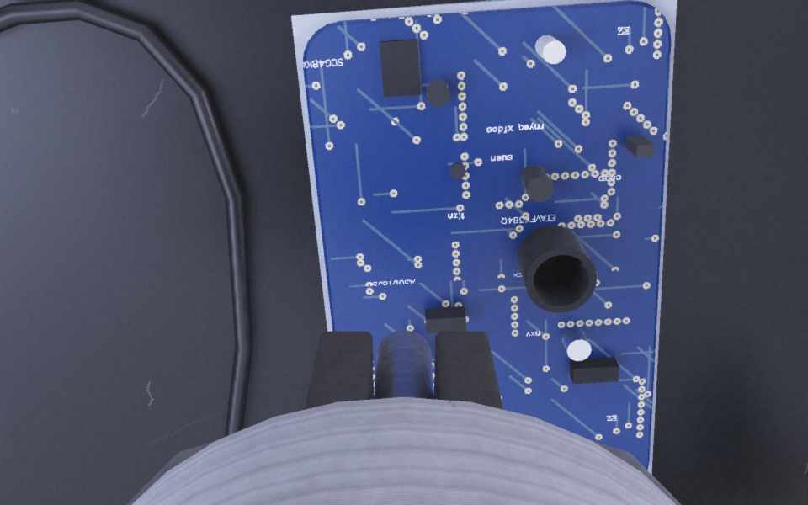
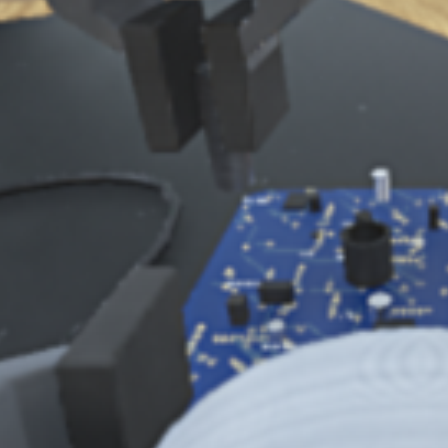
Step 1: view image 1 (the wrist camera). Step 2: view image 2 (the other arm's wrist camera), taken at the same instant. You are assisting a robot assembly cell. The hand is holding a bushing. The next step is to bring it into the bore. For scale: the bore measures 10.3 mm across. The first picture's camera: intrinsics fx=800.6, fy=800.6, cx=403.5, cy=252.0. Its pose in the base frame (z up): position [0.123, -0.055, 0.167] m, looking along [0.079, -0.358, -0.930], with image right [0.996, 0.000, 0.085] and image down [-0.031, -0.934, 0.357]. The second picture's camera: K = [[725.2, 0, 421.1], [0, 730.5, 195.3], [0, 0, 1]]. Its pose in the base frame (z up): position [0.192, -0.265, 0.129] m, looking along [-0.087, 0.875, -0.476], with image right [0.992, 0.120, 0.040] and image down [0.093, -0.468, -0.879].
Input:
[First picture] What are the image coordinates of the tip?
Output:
[404, 354]
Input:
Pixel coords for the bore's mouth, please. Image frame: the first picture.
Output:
[561, 280]
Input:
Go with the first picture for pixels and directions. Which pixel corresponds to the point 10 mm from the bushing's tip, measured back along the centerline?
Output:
[404, 385]
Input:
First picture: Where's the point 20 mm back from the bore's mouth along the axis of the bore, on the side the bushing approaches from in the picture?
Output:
[584, 330]
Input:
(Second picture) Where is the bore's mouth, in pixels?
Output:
[365, 232]
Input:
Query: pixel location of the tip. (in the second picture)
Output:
[234, 182]
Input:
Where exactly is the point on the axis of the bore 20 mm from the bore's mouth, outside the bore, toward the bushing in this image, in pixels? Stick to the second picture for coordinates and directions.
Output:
[358, 159]
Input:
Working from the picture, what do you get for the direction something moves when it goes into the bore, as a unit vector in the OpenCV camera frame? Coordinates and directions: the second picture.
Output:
[0.05, 0.88, 0.47]
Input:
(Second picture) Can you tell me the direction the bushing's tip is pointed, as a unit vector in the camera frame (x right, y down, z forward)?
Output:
[0.04, 0.88, 0.47]
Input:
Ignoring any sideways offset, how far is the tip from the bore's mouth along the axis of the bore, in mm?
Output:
16.6 mm
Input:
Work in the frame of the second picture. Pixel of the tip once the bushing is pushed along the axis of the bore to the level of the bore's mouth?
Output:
[246, 243]
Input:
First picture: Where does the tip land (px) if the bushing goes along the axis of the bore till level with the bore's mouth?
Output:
[404, 311]
